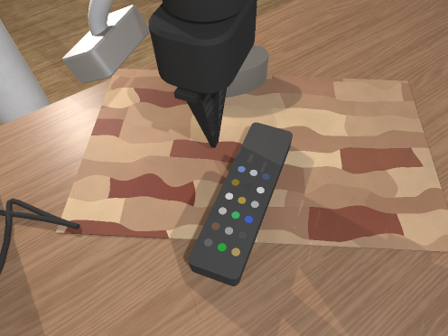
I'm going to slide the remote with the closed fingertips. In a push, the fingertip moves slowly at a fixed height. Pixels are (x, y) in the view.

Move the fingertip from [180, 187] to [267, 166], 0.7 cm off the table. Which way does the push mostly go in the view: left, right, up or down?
right

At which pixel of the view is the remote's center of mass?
[246, 195]

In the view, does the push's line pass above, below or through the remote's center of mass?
Above it

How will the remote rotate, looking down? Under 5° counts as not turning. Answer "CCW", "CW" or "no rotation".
CW
